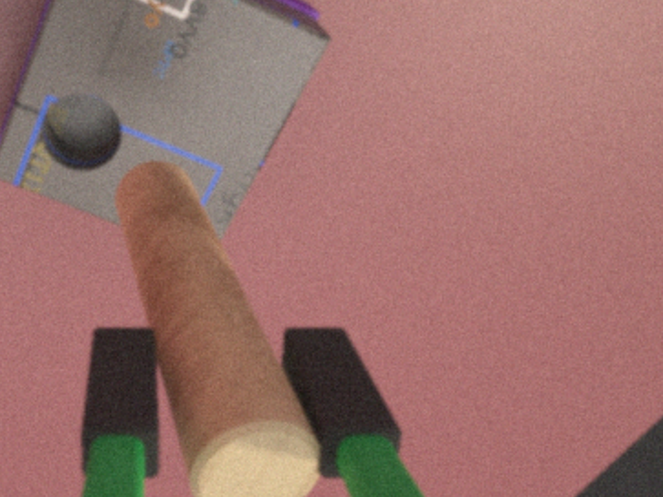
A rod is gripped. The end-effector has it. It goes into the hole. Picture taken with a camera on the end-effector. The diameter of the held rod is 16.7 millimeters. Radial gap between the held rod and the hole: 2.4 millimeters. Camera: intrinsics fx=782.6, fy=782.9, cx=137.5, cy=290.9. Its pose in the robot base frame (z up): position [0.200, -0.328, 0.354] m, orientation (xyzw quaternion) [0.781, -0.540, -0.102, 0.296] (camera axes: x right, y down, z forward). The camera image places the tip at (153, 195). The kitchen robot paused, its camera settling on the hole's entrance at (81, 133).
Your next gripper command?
Swing the rod's back end 8 degrees to the left, pivoting on its tip. Shift the rod 18.0 mm to the left and 4.9 mm away from the viewer. Then guide it straight in.

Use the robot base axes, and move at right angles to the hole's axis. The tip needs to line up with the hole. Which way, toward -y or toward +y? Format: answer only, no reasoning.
+y

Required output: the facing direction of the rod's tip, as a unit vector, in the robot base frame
[-0.05, -0.05, -1.00]

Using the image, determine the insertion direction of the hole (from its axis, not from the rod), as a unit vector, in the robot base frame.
[0.00, -0.17, -0.98]

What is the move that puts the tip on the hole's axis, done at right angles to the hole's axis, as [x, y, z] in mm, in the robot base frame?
[-10.4, 15.2, -2.7]

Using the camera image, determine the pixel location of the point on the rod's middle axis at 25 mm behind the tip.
(174, 252)

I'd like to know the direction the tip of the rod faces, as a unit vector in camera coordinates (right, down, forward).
[-0.14, -0.52, 0.84]

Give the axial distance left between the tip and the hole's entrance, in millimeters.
46.8

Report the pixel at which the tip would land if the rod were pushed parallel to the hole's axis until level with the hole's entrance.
(150, 120)
